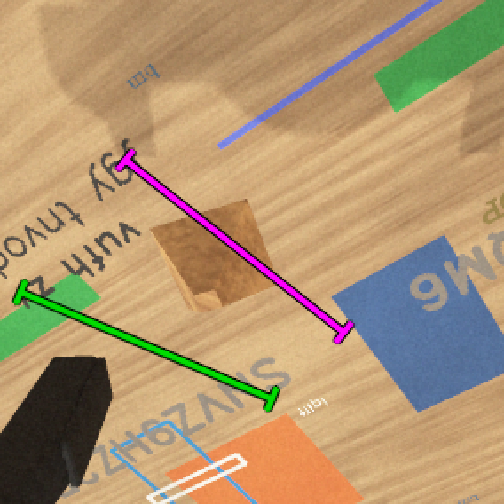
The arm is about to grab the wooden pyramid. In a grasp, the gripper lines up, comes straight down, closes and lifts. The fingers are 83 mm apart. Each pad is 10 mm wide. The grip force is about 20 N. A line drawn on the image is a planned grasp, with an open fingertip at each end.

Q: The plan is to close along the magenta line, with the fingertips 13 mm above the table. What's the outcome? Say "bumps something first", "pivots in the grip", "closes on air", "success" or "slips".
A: slips
